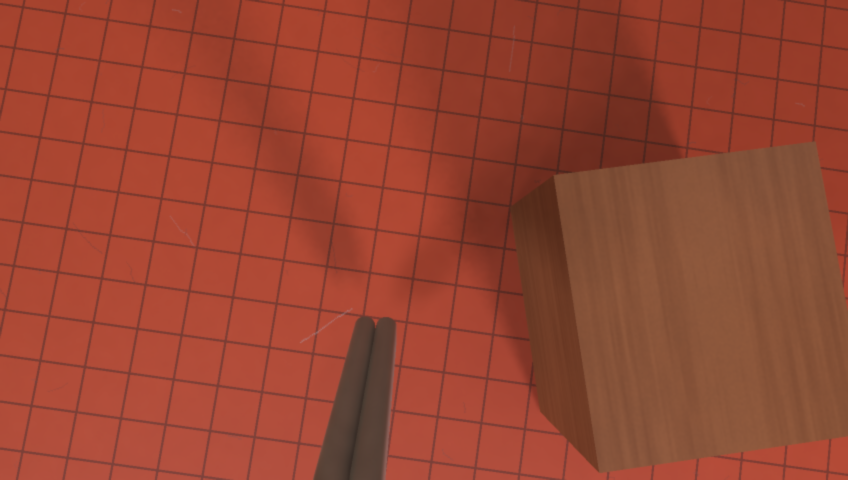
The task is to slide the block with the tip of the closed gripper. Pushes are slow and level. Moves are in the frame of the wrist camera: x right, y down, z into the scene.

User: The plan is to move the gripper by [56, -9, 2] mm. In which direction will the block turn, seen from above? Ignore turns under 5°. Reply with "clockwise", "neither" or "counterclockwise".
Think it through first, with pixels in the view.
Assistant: The push goes from [376, 332] to [568, 302].
In the view, it goes mostly right.
The center of mass is at [655, 298]. Projected to the push's height, it's at [633, 296].
The push's line passes through the center of mass.
Pushing right, through the center of mass, slides it with almost no turn.
Answer: neither

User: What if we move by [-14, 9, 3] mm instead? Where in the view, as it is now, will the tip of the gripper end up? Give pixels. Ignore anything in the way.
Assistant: [328, 360]
